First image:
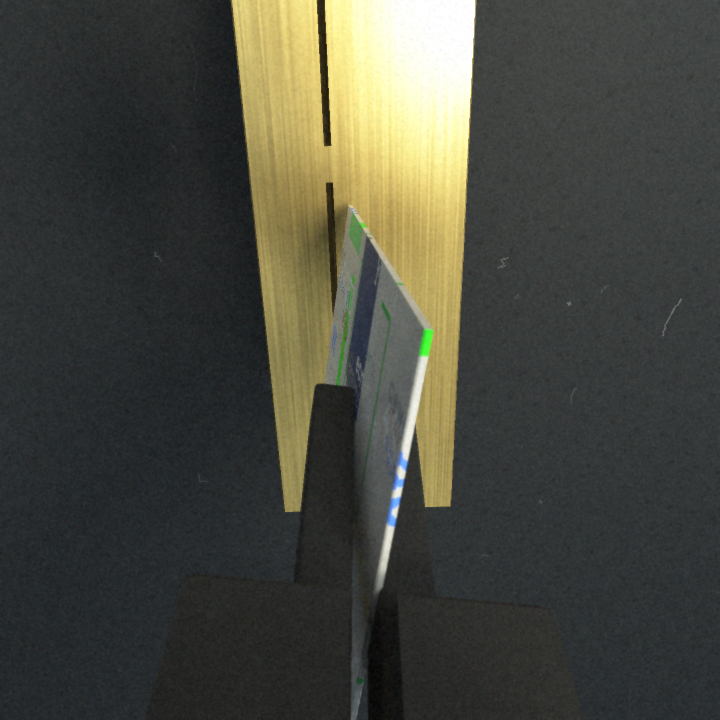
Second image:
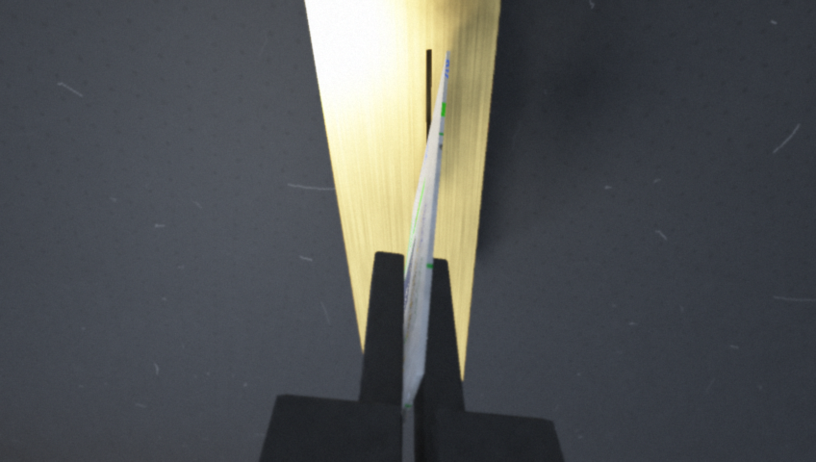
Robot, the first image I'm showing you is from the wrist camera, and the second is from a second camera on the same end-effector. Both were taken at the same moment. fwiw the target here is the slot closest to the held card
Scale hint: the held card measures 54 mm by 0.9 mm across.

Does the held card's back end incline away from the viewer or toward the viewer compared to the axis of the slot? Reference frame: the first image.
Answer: toward
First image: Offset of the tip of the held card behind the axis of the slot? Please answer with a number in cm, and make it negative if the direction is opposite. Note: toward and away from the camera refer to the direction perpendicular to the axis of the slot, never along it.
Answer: +0.35
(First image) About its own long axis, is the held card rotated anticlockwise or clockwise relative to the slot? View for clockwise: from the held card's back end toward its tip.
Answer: clockwise
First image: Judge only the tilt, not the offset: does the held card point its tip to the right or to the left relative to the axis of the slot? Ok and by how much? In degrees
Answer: left, 4°
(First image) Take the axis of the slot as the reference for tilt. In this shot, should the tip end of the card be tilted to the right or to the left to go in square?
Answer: It should be tilted to the right.
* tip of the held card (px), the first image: [334, 319]
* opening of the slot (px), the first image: [334, 297]
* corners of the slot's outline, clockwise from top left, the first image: [325, 186], [333, 185], [342, 392], [336, 392]
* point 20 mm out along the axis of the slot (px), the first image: [333, 330]
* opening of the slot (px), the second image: [428, 139]
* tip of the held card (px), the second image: [429, 139]
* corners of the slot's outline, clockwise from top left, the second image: [425, 52], [432, 51], [430, 207], [426, 207]
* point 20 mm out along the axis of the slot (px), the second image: [429, 177]
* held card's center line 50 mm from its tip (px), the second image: [413, 274]
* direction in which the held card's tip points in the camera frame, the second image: [0.10, -0.72, 0.68]
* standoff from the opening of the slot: 0.58 cm
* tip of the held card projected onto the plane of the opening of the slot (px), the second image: [429, 129]
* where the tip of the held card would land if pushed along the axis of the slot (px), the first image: [335, 310]
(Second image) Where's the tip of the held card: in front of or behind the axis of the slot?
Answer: in front
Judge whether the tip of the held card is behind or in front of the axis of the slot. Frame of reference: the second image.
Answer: in front
